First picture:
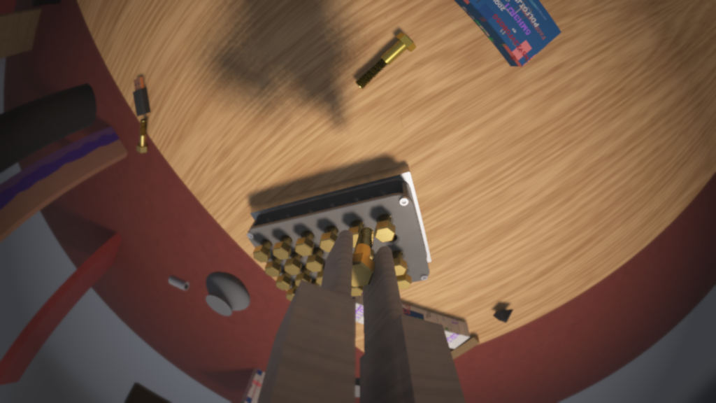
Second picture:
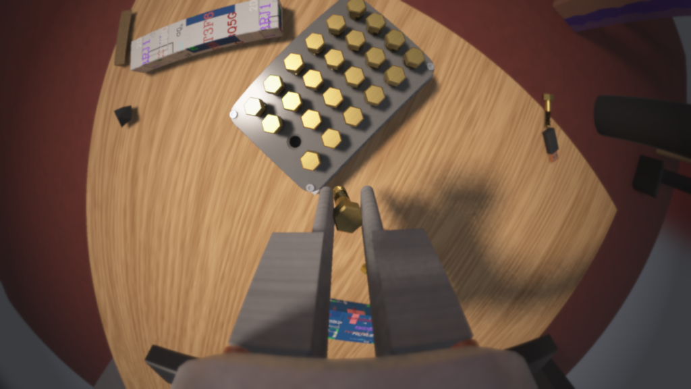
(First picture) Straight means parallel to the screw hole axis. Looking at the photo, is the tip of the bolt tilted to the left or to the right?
To the right.
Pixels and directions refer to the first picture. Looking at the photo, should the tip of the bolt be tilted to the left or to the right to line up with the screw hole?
To the left.
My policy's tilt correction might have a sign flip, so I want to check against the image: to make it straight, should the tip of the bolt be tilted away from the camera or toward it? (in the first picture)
The tip should be tilted toward the camera.
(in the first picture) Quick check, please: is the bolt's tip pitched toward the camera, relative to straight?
No
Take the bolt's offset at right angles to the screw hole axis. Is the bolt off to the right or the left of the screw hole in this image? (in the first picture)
The left
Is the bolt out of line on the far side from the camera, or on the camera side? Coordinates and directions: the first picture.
On the camera side, 40.5 mm.
